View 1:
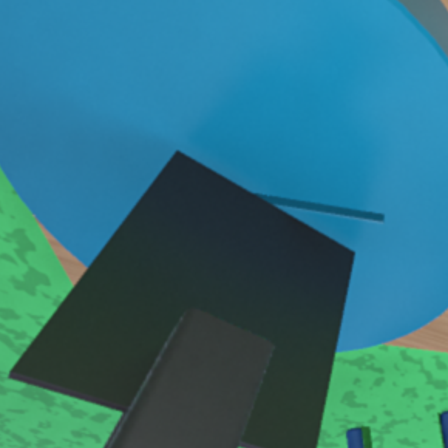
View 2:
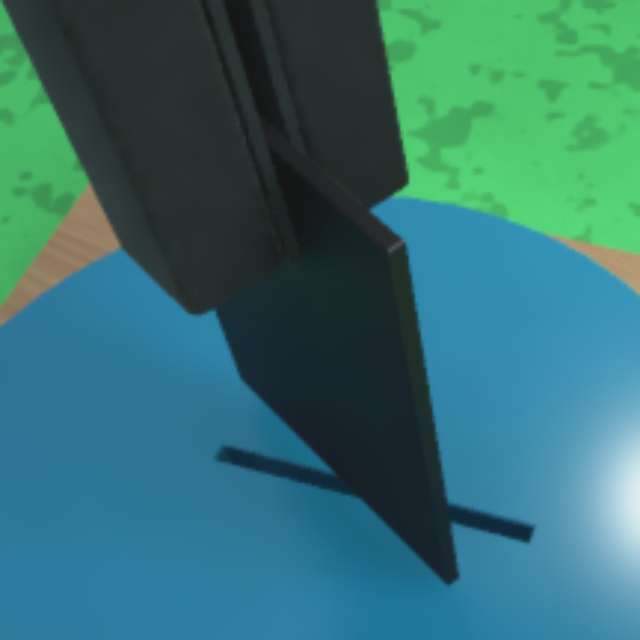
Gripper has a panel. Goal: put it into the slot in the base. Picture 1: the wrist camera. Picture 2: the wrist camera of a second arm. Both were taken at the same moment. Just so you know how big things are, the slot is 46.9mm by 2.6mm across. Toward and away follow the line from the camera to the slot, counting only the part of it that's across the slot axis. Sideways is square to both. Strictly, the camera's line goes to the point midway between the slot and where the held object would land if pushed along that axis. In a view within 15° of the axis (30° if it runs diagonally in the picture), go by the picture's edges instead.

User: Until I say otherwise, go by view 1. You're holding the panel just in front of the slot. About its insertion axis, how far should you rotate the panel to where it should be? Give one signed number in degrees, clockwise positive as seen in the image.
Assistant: -30°
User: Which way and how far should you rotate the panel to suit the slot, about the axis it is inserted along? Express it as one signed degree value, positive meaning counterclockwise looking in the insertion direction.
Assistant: +30°
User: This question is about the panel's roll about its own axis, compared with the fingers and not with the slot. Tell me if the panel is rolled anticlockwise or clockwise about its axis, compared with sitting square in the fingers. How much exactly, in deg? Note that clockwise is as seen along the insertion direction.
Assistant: 0°
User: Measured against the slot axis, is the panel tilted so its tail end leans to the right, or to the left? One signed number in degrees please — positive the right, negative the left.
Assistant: 1
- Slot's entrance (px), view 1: (290, 203)
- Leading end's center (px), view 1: (273, 207)
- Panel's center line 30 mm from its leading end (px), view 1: (237, 295)
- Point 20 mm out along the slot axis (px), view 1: (268, 256)
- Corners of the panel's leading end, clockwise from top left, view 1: (177, 149), (355, 251), (351, 256), (174, 155)
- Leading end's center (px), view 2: (345, 474)
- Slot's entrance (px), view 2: (371, 491)
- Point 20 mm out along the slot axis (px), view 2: (345, 402)
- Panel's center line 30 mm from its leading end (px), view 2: (302, 326)
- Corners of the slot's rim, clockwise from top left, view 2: (222, 444), (534, 526), (528, 541), (214, 458)
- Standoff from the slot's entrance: 2.7 mm
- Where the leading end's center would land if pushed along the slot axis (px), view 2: (348, 486)
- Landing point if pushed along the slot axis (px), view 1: (276, 201)
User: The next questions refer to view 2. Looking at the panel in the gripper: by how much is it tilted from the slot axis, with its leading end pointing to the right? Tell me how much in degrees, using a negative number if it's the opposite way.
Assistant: -1
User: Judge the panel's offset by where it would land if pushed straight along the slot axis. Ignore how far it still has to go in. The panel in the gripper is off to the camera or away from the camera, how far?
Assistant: Away from the camera, 2.0 mm.
